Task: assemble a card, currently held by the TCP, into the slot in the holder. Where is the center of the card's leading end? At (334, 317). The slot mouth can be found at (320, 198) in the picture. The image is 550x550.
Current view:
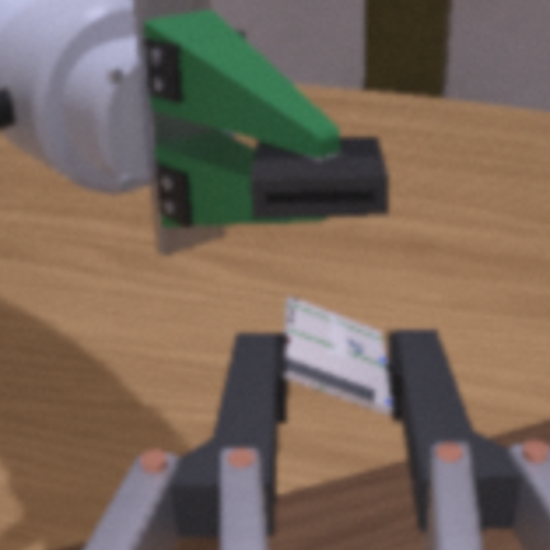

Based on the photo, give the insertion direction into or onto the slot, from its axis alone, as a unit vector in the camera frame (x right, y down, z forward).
[-0.01, -0.53, 0.85]
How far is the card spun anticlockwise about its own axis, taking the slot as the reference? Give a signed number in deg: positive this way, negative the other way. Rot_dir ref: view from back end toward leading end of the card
-25
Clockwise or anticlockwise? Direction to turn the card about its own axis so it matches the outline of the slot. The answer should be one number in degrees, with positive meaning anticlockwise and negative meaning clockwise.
25
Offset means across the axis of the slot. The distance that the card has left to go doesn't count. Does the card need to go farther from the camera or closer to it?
Closer to the camera, by 27.1 mm.
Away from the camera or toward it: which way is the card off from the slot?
away
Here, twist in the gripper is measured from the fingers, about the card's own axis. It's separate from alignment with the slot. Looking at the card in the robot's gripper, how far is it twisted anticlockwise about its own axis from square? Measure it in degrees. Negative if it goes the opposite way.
-25
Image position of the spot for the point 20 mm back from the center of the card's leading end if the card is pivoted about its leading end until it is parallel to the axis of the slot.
(337, 362)
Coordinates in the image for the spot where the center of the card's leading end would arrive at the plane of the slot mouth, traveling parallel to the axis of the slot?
(333, 301)
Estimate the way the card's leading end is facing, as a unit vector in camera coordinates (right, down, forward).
[-0.01, -0.53, 0.85]
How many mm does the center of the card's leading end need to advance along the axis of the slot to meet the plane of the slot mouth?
8.2 mm
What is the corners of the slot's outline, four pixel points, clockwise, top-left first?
(266, 193), (374, 191), (373, 202), (266, 205)
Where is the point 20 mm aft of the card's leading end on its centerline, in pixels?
(337, 362)
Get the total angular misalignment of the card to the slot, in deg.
0
